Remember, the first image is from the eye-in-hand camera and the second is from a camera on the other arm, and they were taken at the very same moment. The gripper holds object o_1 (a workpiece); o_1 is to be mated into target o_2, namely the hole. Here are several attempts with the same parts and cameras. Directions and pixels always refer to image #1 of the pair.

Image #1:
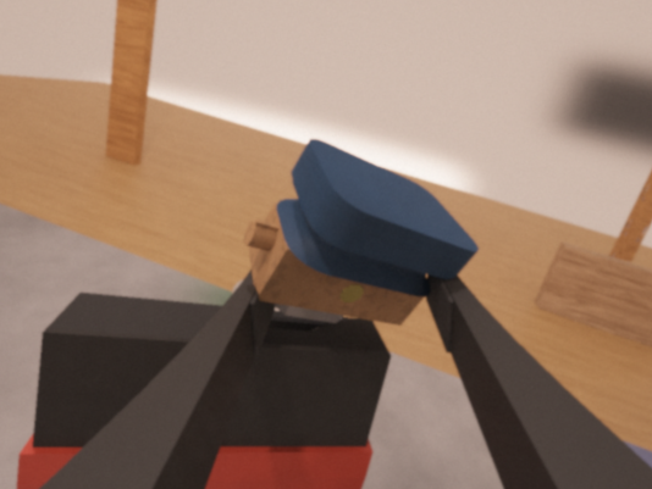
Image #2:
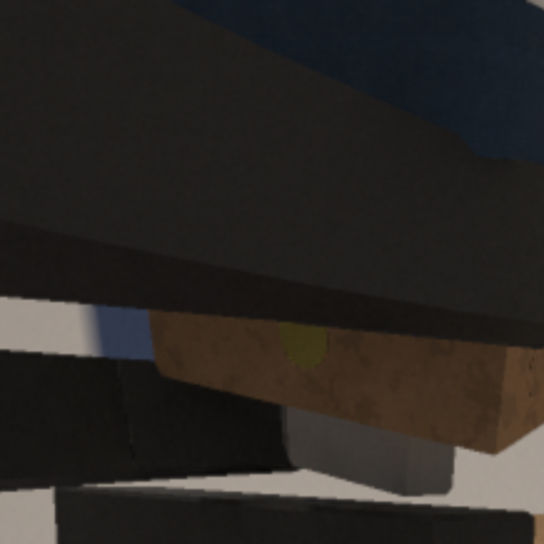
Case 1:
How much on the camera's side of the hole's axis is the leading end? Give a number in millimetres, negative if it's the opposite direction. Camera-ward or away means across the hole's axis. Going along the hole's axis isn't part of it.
-3

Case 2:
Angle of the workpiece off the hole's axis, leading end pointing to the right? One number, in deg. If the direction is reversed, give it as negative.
-18

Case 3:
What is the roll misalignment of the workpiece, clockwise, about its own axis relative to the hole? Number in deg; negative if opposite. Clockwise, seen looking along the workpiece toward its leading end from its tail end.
-12

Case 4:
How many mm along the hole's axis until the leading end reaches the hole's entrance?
4 mm

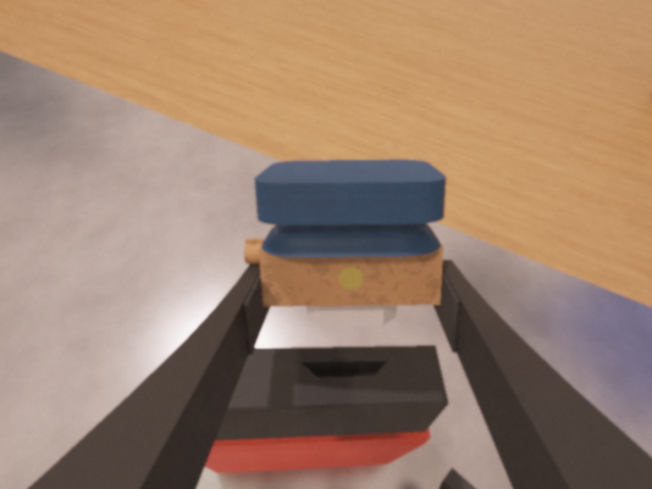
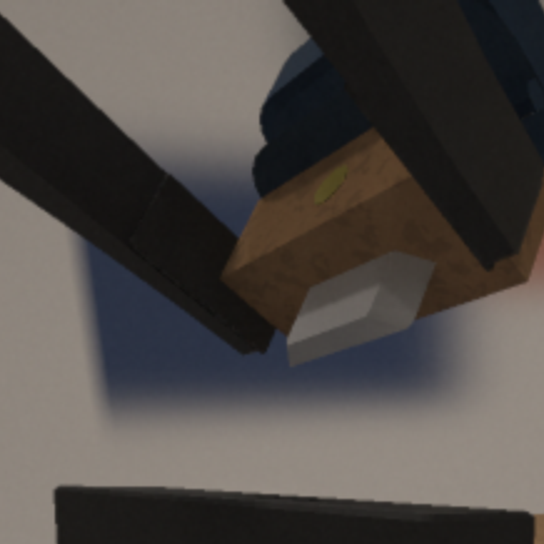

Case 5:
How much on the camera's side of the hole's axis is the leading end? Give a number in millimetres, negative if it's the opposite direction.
-6

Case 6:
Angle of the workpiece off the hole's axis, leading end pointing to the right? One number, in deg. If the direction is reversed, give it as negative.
12

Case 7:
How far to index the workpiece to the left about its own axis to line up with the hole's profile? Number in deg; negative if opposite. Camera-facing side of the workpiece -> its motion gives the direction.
-5

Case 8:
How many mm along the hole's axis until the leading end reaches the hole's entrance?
27 mm

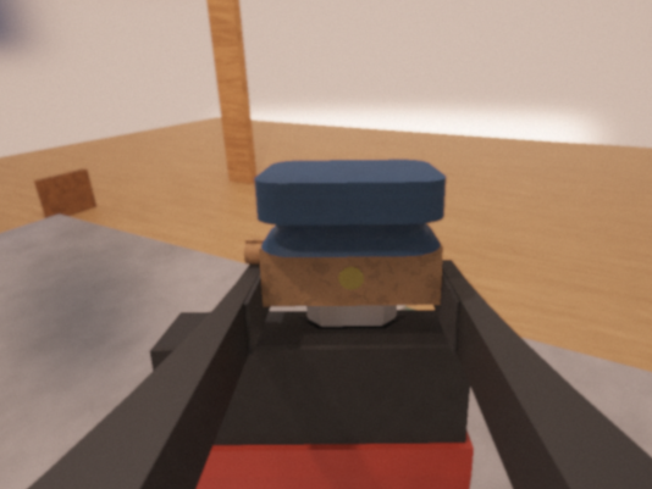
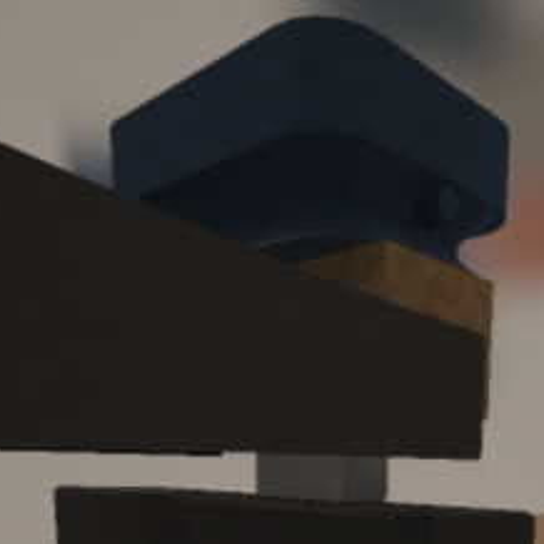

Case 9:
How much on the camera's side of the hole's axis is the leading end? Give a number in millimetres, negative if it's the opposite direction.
0

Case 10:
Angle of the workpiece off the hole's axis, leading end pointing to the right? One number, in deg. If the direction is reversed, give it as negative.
0

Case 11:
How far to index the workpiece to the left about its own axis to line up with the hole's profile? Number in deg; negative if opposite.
0

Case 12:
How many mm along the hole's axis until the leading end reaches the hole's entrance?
0 mm
